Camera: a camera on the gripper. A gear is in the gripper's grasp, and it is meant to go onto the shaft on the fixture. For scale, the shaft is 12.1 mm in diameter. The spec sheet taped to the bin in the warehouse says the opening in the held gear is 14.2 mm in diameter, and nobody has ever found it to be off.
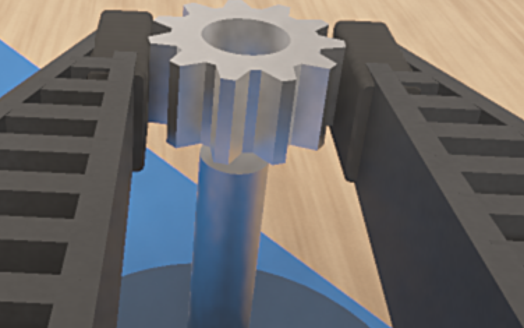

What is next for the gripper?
It's lined up and straight, so guide it straight on.
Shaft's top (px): (234, 154)
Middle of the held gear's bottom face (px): (238, 113)
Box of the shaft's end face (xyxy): [199, 135, 269, 174]
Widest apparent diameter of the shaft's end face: 70 px
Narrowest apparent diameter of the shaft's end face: 38 px
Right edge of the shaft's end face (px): (269, 157)
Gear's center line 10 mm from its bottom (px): (243, 60)
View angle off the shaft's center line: 57°
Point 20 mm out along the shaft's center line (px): (244, 50)
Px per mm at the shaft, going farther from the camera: 3.1
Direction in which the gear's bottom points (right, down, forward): [-0.03, 0.89, 0.46]
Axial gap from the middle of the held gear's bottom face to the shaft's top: 8.1 mm
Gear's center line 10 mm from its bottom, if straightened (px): (243, 60)
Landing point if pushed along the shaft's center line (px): (234, 154)
